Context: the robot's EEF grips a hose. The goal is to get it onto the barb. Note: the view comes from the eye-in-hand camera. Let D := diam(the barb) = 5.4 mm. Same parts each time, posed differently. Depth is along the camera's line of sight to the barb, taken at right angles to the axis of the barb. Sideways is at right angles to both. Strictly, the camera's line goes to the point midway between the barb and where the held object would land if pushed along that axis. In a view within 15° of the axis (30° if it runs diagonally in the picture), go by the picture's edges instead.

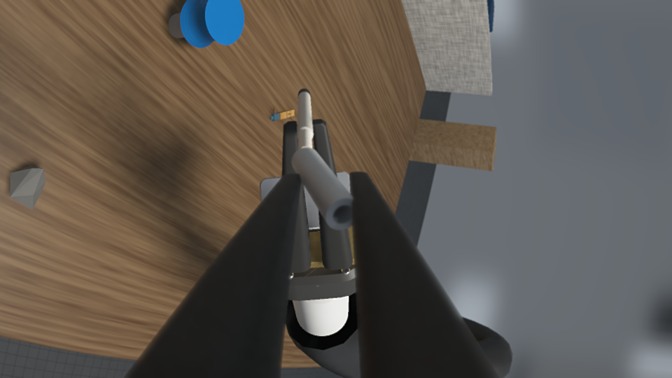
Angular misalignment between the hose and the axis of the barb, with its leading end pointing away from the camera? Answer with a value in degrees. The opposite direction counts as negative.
0
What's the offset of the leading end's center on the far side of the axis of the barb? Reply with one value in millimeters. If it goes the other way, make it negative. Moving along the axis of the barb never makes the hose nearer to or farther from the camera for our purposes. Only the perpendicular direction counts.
0.0
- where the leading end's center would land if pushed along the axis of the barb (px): (304, 151)
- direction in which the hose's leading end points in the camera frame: [-0.33, -0.44, 0.83]

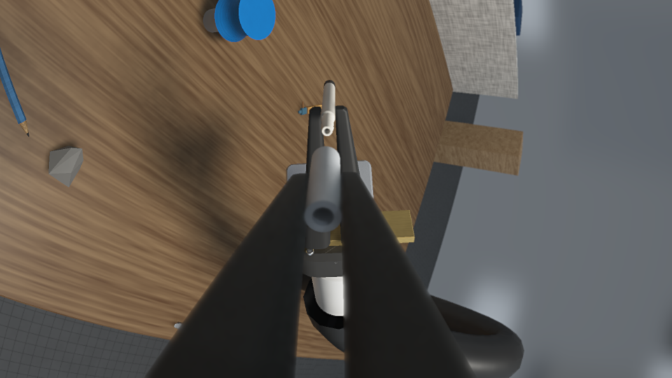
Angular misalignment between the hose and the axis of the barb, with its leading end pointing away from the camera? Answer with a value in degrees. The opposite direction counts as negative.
0
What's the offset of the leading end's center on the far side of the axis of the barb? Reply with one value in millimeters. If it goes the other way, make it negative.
0.0
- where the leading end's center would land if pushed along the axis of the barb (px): (327, 131)
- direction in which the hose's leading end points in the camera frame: [0.00, -0.46, 0.89]

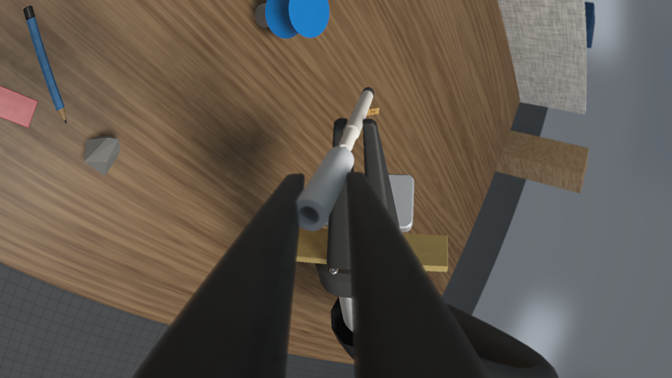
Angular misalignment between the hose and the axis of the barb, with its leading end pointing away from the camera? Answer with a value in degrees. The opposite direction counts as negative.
-1
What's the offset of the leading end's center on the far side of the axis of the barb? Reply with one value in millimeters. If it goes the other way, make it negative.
0.1
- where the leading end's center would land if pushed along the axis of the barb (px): (344, 150)
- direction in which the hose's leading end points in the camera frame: [0.24, -0.46, 0.86]

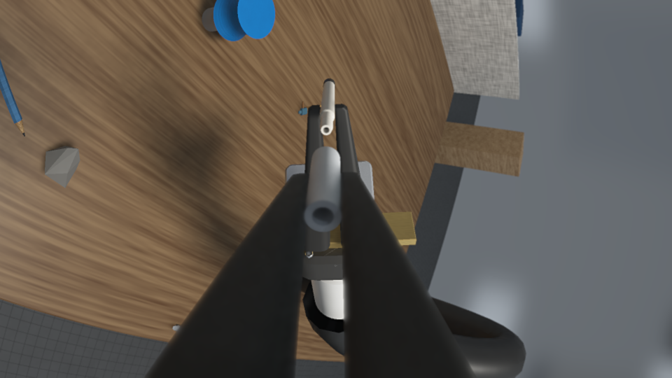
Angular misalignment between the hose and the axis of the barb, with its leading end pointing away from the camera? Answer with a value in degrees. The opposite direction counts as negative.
0
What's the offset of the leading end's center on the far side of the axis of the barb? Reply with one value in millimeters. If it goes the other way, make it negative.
2.5
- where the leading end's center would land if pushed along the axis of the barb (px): (327, 135)
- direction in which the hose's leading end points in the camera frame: [0.00, -0.46, 0.89]

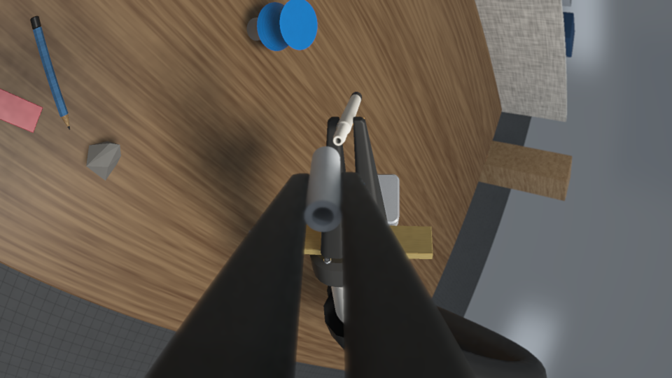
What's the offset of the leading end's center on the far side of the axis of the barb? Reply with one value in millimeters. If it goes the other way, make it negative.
-3.2
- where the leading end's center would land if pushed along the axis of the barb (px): (337, 132)
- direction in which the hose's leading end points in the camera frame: [0.00, -0.46, 0.89]

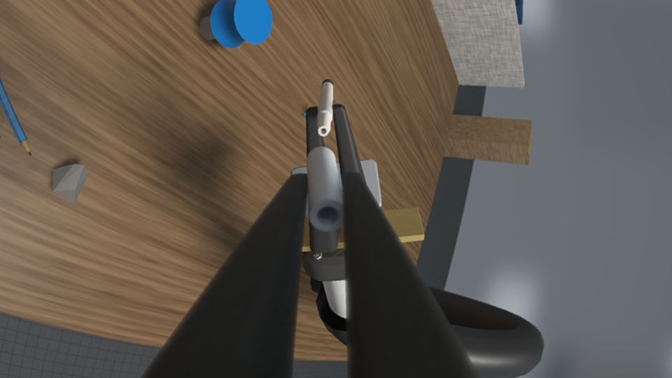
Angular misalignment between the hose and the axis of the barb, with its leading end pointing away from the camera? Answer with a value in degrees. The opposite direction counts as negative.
1
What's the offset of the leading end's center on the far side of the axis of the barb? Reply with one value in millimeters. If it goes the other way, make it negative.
2.2
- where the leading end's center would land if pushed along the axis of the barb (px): (323, 136)
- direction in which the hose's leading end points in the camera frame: [-0.07, -0.45, 0.89]

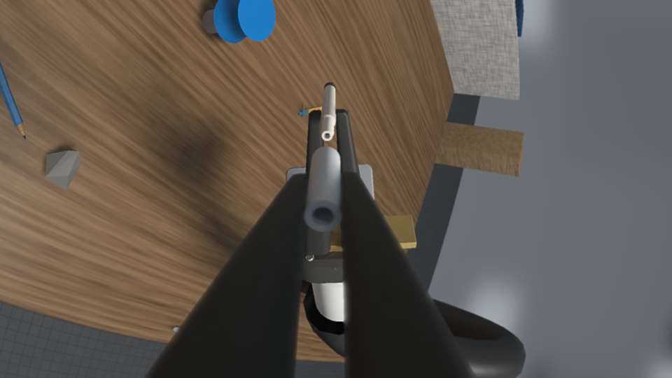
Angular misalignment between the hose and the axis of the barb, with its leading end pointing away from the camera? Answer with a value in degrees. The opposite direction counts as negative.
0
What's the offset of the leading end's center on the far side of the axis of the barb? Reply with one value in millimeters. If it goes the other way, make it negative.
0.1
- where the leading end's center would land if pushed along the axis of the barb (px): (327, 136)
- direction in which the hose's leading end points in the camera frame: [0.00, -0.46, 0.89]

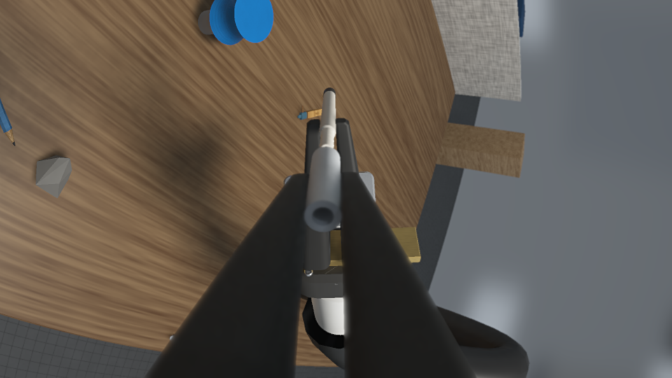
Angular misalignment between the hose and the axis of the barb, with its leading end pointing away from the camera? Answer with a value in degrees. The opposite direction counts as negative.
0
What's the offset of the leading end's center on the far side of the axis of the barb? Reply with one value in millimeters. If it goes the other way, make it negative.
0.0
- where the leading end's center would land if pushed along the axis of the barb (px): (326, 149)
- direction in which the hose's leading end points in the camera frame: [0.00, -0.46, 0.89]
